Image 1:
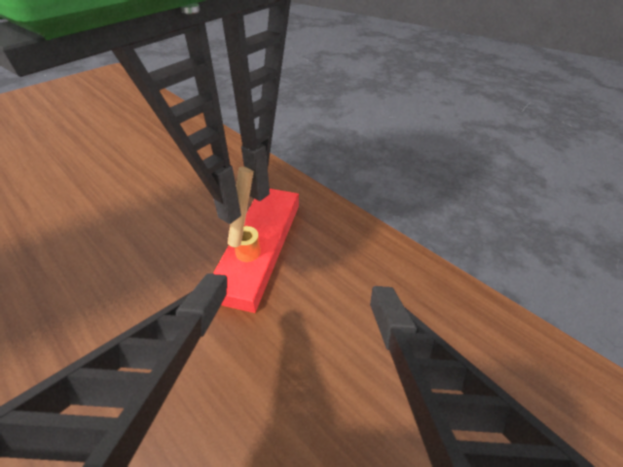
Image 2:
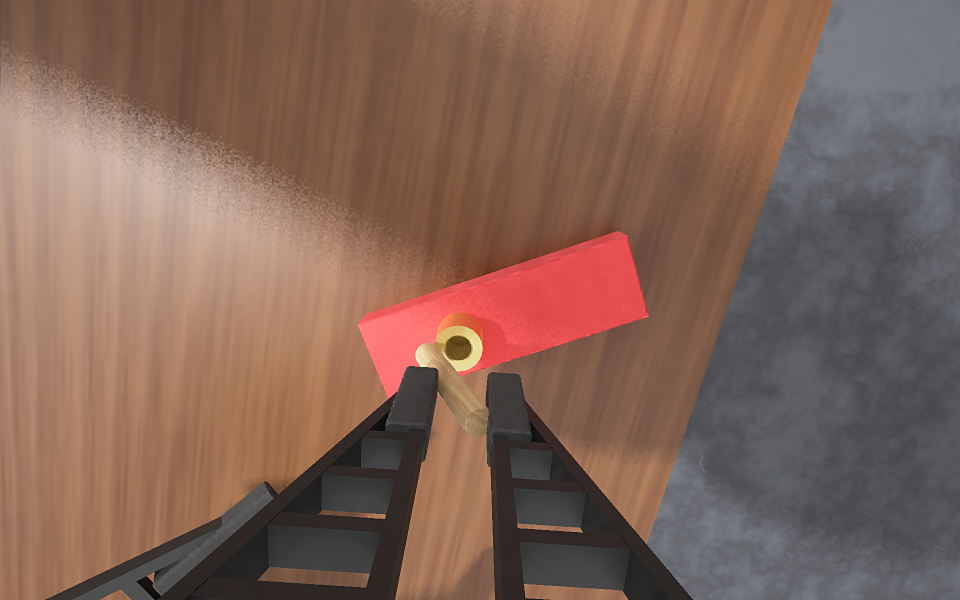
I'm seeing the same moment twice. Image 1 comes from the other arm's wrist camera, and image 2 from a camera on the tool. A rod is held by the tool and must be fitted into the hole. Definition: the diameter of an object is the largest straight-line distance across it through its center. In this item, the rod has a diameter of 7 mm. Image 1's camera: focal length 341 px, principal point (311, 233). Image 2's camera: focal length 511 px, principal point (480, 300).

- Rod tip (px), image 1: (234, 243)
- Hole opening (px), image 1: (245, 235)
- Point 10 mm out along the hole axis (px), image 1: (242, 222)
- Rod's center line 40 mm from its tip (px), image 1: (245, 173)
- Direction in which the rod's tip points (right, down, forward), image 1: [-0.24, 0.85, 0.47]
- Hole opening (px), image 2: (458, 348)
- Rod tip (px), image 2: (427, 354)
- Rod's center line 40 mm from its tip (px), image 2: (476, 419)
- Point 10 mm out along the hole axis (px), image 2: (456, 361)
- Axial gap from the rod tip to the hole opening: 2.5 mm
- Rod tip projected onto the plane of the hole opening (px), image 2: (427, 351)
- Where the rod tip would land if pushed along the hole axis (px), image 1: (235, 246)

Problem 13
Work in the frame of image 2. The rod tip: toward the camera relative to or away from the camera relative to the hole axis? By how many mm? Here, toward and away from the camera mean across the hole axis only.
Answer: Away, 2.5 mm

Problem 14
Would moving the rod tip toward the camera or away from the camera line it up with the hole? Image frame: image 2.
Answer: Toward

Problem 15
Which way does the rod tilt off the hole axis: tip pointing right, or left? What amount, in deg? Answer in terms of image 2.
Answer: Left, 21°

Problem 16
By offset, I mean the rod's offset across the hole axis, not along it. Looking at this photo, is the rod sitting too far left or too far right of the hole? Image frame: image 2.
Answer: It's sitting too far left.

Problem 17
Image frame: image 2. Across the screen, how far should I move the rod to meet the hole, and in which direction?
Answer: 8.7 mm to the right

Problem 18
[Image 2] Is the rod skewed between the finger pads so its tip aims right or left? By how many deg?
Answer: Left, 21°
